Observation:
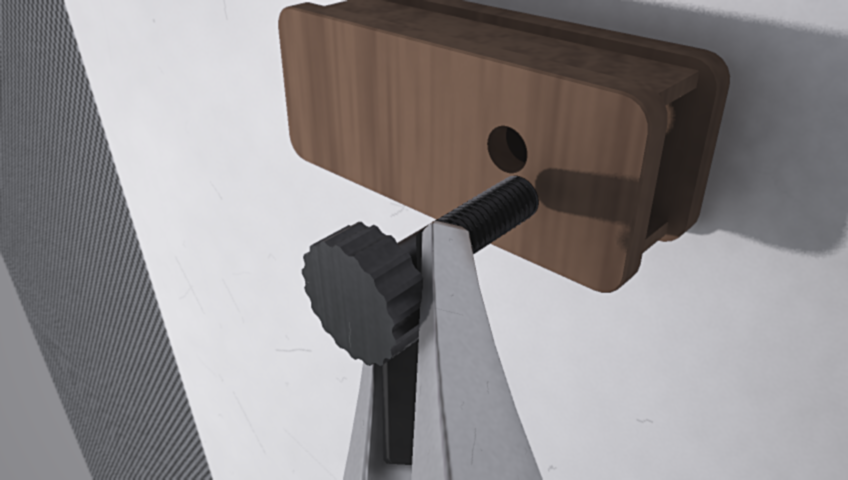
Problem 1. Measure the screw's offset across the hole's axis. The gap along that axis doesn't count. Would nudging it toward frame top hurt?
No
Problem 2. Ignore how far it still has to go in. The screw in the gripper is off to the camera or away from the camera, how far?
To the camera, 2 mm.
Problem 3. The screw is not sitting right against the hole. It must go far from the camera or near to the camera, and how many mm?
Far from the camera, by 2 mm.
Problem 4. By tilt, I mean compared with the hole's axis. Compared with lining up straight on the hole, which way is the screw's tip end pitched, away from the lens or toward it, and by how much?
Toward the lens, 2°
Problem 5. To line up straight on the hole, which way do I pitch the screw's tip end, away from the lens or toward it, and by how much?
Away from the lens, 2°
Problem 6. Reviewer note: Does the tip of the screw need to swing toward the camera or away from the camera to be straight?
The tip needs to swing 2° away from the camera.
